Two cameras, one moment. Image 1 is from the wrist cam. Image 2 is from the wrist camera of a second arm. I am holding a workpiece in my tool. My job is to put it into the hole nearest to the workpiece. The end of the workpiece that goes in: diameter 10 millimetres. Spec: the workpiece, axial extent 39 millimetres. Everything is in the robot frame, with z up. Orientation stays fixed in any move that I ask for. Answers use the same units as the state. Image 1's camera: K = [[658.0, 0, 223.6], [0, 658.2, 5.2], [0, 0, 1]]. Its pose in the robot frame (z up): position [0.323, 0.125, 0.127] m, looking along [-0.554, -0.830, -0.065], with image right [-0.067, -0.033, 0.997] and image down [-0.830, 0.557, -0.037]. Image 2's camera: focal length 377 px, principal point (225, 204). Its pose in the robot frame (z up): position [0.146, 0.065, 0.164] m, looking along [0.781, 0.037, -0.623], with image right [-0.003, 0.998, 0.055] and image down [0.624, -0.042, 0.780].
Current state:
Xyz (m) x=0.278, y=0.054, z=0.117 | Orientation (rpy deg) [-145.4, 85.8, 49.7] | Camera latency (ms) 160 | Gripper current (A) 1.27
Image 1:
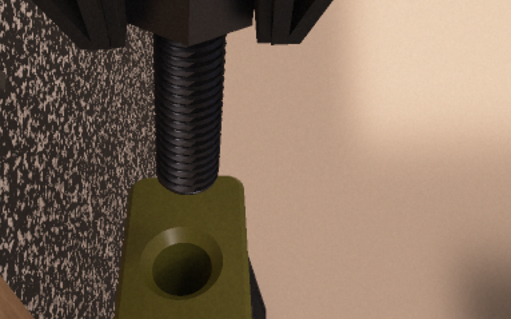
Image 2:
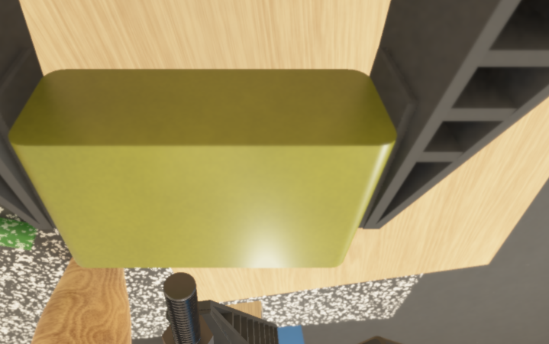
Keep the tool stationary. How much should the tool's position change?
x=0.000, y=0.000, z=0.000
